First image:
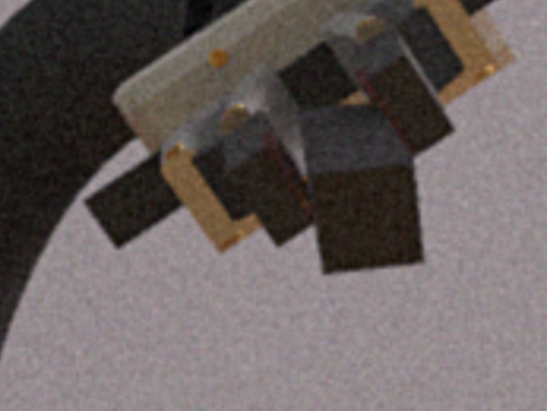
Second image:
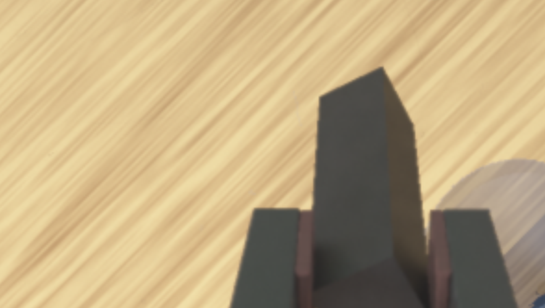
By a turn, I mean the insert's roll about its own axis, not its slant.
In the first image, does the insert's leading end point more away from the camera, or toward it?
Toward
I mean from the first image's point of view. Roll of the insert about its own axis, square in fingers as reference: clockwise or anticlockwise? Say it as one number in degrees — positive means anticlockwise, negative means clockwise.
-27
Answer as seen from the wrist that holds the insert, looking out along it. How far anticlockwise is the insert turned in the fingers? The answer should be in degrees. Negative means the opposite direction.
27
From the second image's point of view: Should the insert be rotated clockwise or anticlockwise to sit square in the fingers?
Clockwise
